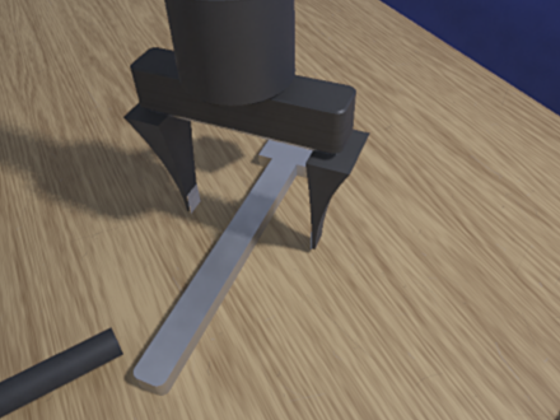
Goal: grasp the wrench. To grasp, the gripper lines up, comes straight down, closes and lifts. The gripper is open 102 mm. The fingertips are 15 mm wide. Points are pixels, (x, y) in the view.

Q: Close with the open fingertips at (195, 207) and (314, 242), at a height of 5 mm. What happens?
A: It's held firmly, and lifts cleanly.
